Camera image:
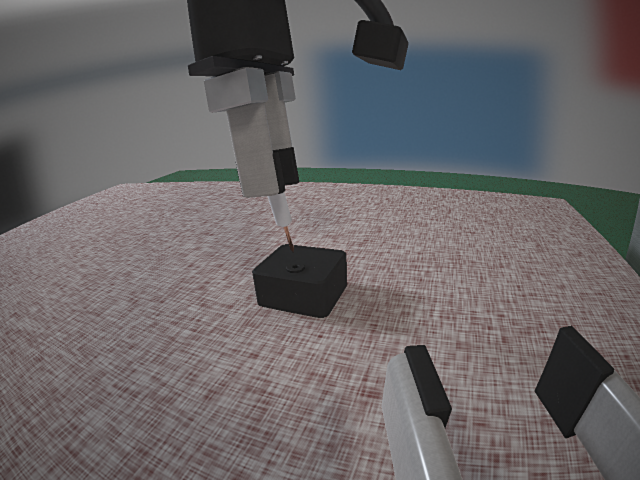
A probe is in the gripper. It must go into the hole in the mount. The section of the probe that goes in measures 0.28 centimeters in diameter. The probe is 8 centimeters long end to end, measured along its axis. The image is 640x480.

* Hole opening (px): (295, 266)
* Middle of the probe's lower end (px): (293, 252)
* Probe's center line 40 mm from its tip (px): (280, 208)
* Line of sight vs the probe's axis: 48°
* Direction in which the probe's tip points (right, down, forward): [0.16, 0.74, 0.65]
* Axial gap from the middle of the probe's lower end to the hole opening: 11 mm
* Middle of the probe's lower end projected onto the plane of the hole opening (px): (294, 266)

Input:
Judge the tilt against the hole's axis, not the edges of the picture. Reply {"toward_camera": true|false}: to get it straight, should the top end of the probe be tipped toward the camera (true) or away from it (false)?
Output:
{"toward_camera": false}

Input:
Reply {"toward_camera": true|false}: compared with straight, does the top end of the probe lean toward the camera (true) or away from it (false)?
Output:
{"toward_camera": true}

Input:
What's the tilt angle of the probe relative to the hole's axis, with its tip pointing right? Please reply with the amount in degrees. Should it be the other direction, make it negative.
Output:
8

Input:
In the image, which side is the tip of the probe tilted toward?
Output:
Right

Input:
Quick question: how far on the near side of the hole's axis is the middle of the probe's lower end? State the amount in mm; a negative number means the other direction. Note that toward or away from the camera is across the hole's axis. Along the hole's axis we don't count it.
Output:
0
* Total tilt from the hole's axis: 20°
